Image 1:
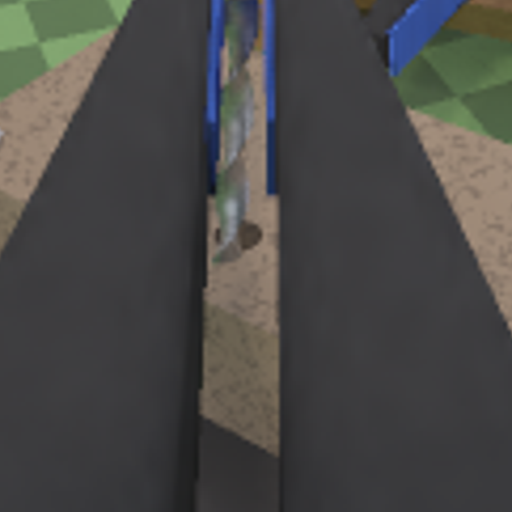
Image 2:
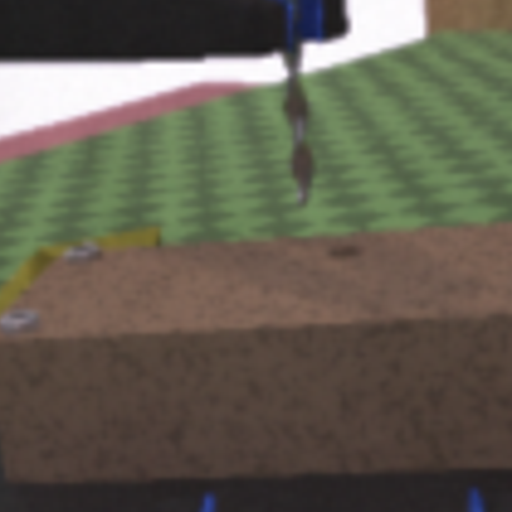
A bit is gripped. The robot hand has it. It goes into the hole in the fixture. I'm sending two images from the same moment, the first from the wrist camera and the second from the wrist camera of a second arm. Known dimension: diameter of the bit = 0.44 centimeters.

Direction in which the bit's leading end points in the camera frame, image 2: [0.10, 0.89, 0.45]
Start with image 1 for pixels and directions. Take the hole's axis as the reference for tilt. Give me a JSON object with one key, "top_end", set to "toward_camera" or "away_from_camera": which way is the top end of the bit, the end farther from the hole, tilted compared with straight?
{"top_end": "away_from_camera"}
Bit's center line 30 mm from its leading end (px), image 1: [240, 24]
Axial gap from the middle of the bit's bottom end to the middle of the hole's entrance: 7 mm
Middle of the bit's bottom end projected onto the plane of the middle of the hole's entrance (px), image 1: [230, 301]
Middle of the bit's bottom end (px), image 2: [304, 199]
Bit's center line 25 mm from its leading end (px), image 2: [292, 69]
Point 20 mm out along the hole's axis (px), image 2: [331, 136]
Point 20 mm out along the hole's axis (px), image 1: [226, 112]
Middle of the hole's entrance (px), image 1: [237, 235]
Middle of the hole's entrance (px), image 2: [344, 252]
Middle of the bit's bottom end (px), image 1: [226, 258]
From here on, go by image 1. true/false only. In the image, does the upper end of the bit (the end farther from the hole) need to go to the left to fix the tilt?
true
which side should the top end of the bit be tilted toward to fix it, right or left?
left
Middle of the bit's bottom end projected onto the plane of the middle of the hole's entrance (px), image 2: [309, 238]
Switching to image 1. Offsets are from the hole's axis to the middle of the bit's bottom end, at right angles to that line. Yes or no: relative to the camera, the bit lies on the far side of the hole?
No
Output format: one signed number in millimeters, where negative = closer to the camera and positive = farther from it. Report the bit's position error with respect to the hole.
-12
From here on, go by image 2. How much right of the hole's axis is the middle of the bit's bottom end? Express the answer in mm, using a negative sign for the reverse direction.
-6
